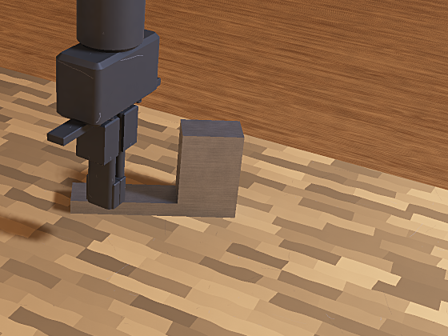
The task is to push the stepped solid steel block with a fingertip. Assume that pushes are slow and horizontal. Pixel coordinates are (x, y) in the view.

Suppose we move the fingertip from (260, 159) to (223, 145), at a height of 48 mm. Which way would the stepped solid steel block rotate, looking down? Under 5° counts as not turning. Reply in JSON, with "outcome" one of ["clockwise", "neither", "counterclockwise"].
{"outcome": "counterclockwise"}

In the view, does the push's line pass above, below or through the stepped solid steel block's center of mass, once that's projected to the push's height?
Above it

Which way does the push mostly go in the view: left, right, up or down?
left
